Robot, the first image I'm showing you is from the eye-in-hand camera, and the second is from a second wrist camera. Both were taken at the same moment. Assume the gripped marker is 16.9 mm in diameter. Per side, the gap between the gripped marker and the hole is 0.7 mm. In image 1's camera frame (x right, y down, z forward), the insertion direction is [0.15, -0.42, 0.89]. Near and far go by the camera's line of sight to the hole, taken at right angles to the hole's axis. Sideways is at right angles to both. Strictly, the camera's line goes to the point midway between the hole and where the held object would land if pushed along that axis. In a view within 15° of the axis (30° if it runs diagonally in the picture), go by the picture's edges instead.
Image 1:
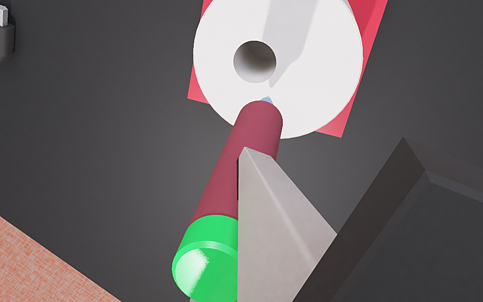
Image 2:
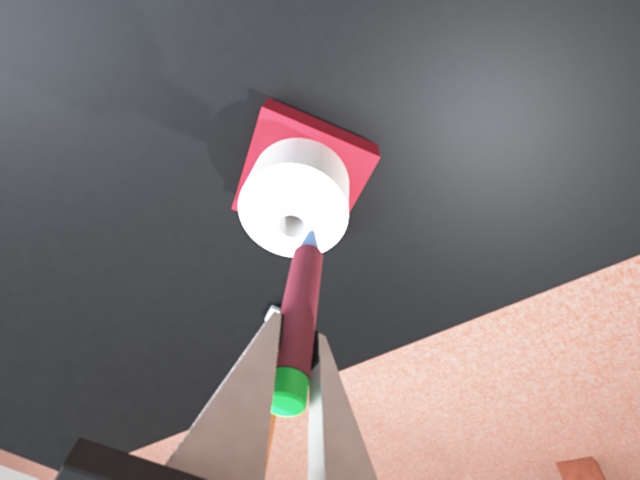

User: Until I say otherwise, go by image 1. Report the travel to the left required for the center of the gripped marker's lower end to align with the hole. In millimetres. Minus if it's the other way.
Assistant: 10.7

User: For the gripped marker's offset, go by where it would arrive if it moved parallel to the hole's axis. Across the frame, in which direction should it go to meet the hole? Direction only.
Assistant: left

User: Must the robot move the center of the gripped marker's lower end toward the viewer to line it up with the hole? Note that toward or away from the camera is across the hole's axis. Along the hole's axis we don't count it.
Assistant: Yes

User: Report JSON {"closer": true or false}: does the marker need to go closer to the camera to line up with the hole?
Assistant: {"closer": true}
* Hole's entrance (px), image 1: (254, 62)
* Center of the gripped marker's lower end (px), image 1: (268, 97)
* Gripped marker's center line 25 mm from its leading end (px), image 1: (261, 119)
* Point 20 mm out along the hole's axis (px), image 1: (247, 75)
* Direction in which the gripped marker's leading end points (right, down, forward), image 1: [0.15, -0.42, 0.89]
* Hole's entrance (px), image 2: (291, 226)
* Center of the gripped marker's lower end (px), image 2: (312, 227)
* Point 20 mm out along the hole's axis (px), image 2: (287, 245)
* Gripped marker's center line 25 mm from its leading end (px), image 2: (308, 252)
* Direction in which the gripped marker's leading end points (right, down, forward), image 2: [0.10, -0.60, 0.79]
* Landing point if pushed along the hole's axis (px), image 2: (313, 222)
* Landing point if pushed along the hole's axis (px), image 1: (269, 93)
